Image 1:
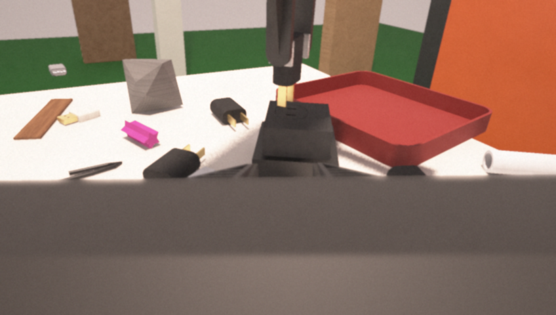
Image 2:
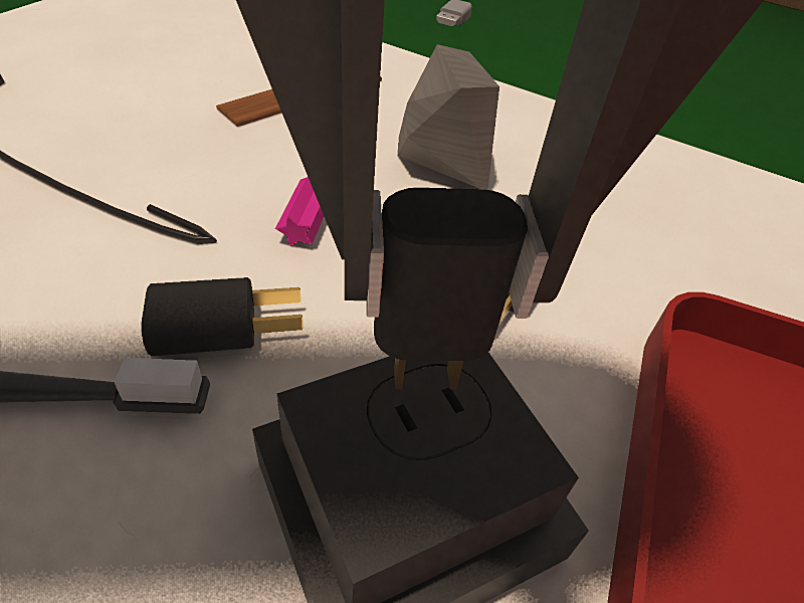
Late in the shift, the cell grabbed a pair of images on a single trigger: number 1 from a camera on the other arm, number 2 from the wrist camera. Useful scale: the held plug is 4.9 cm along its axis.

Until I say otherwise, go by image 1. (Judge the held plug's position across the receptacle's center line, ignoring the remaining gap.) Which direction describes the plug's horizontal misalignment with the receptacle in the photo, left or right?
Left
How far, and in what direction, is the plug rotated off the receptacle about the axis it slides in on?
22.4 degrees clockwise
